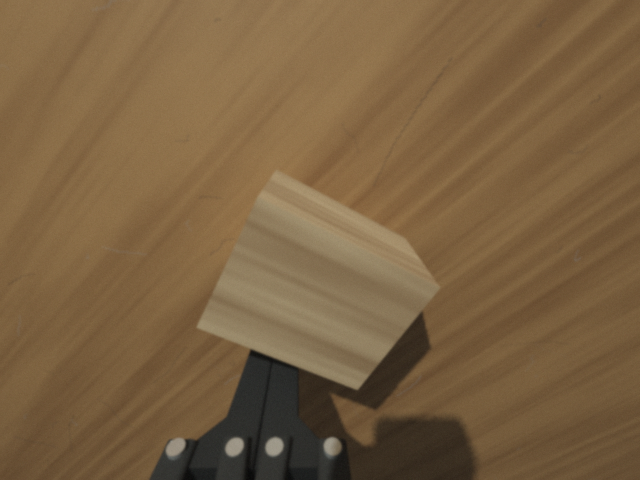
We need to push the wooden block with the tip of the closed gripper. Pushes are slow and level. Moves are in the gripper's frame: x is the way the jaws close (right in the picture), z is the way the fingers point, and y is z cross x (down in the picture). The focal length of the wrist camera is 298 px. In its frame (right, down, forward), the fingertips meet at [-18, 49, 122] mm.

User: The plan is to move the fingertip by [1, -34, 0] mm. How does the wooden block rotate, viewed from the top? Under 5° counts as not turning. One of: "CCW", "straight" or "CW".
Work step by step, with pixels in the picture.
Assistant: The push goes from [276, 359] to [275, 288].
In the picture, it goes mostly up.
The center of mass is at [315, 275]. Projected to the push's height, it's at [315, 269].
The push's line passes left of the center of mass.
Pushing up, left of the center of mass, turns it clockwise.
Answer: CW

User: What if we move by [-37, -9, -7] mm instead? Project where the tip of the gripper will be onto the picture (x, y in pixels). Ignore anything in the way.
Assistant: [176, 355]

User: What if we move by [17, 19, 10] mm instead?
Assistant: [316, 373]

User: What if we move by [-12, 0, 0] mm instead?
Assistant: [246, 359]

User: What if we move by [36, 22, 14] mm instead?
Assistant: [356, 372]

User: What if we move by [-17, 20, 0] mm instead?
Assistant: [239, 394]
